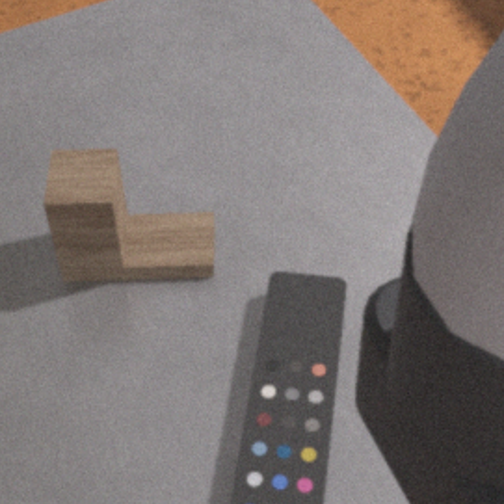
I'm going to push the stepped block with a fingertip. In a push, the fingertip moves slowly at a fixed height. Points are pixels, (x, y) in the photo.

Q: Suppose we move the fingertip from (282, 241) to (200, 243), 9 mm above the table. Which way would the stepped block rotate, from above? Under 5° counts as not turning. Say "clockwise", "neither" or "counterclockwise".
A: neither
